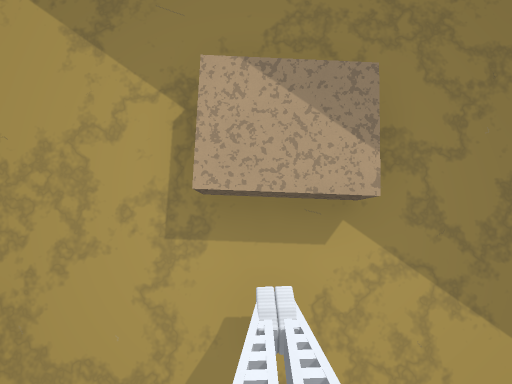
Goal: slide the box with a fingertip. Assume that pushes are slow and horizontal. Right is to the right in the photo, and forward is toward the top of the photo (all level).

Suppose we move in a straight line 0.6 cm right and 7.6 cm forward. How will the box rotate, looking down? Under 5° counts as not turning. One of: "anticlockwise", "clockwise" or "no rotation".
no rotation
